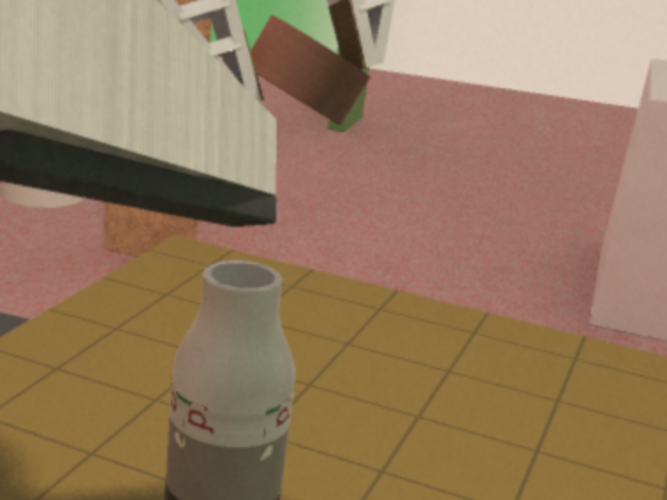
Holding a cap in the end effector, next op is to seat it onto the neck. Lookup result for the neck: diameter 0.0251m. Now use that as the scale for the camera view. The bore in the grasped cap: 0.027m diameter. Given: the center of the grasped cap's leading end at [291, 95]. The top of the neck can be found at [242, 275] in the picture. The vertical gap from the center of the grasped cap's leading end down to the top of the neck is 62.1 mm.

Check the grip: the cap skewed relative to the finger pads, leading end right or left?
left
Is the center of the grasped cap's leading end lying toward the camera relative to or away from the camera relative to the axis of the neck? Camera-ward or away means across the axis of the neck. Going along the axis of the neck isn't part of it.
toward
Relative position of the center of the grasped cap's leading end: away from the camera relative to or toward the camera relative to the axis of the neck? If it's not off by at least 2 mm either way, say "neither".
toward
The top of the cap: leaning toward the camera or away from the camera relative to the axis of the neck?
away
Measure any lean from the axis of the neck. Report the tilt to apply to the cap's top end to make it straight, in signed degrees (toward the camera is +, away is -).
+11°
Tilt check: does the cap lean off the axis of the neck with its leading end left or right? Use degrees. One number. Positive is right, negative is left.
-26
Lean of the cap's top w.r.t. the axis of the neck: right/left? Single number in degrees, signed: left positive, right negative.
-26
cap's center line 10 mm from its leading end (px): [311, 61]
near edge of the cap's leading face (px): [296, 99]
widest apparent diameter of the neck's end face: 76 px
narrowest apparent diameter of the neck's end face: 29 px
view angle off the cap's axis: 89°
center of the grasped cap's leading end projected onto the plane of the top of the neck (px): [268, 309]
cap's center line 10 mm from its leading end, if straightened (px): [295, 56]
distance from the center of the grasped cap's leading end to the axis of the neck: 26.0 mm
